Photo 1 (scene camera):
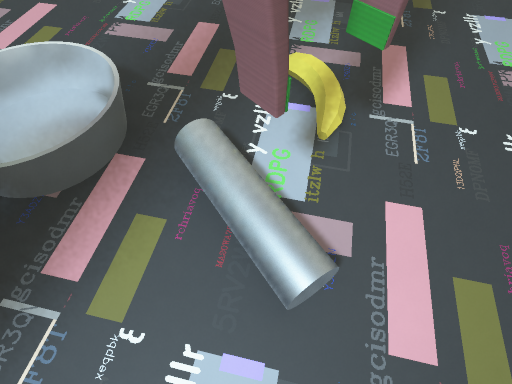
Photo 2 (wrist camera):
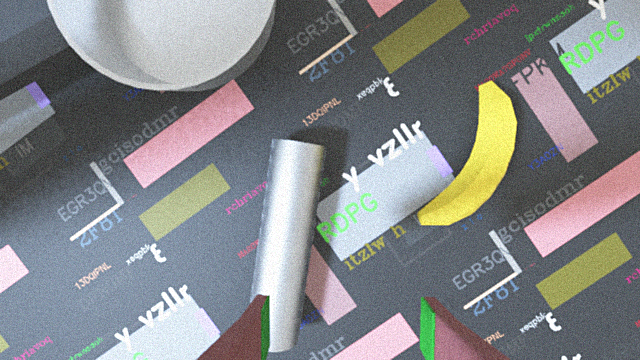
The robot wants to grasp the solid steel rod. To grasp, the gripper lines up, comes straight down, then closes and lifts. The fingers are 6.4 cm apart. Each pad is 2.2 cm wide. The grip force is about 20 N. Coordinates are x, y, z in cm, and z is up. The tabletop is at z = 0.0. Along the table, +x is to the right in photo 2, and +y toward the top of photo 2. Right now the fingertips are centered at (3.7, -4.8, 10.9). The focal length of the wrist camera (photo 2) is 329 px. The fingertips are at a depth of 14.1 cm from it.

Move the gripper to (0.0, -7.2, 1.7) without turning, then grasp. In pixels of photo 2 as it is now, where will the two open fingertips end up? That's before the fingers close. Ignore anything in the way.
(240, 290) and (329, 291)

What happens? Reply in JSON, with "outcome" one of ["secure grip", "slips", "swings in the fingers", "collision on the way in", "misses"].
{"outcome": "swings in the fingers"}
